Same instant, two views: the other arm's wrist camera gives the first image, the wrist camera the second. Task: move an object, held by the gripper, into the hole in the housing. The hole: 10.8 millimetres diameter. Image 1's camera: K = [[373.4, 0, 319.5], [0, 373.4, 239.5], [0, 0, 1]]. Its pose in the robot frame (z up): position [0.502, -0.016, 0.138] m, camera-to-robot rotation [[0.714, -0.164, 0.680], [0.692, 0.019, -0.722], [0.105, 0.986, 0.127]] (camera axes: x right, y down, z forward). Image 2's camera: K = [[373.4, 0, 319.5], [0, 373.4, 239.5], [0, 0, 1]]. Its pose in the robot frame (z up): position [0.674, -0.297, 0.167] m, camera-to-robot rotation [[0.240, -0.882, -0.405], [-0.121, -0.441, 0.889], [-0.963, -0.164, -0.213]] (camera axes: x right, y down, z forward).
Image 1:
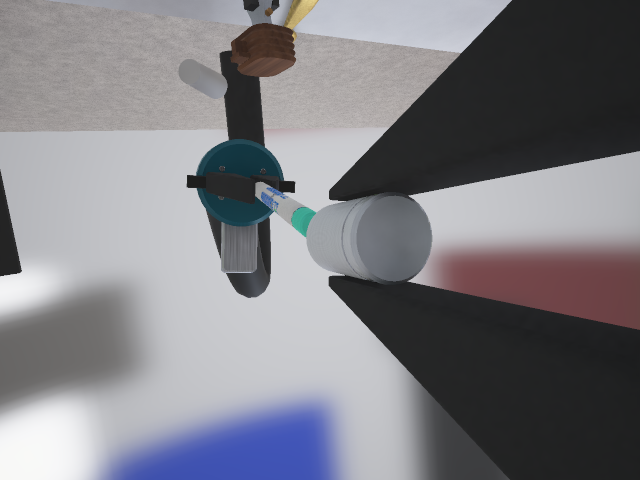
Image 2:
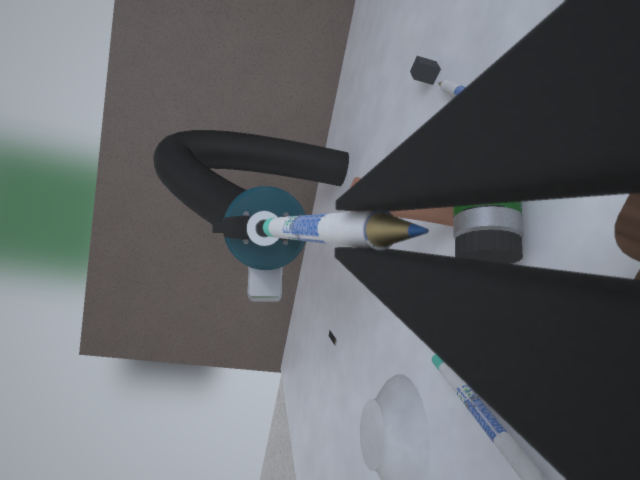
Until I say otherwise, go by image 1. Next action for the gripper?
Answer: Tilt the object's back end 14° toward the bottom of the picture, pivoting on its leading end. Shift the object 4.3 mm toward the bottom of the picture and 0.8 mm to the near side. Then push it straight in.
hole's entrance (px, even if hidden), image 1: (338, 238)
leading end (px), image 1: (313, 226)
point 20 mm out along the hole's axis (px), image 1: (317, 237)
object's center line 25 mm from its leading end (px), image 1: (295, 213)
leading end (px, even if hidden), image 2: (272, 227)
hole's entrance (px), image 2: (264, 228)
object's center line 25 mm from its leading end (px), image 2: (285, 227)
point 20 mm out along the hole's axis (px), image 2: (263, 228)
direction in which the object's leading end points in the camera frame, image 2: [-0.36, -0.04, 0.93]
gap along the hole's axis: 26.7 mm
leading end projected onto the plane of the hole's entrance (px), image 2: (271, 227)
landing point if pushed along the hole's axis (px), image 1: (341, 223)

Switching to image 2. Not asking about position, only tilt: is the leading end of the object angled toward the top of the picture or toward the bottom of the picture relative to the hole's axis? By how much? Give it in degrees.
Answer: 0°
